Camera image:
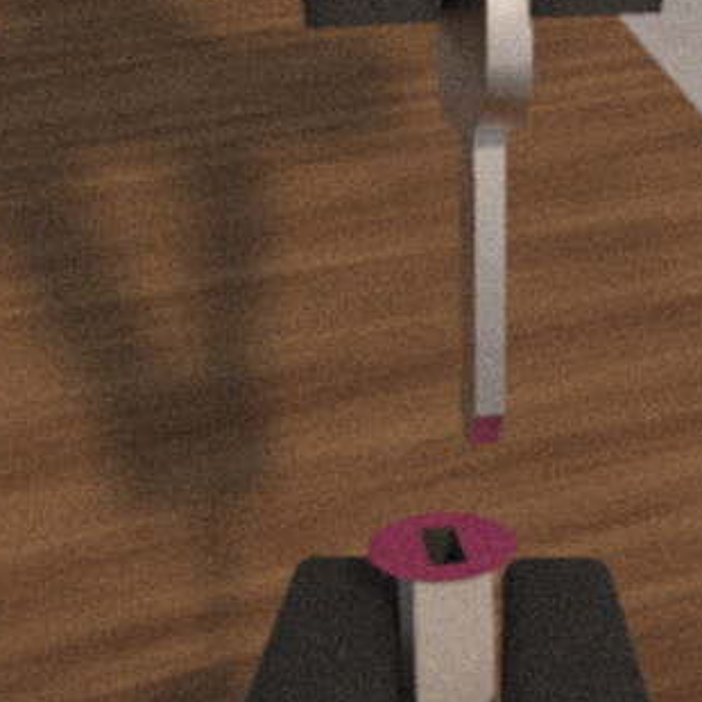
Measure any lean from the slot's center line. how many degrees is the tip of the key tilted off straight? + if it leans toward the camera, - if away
+2°
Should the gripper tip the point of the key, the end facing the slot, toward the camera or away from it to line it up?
Away from it
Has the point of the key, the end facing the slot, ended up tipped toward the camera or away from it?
Toward the camera
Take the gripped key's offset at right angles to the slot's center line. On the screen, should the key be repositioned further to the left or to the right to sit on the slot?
It should be repositioned further to the left.
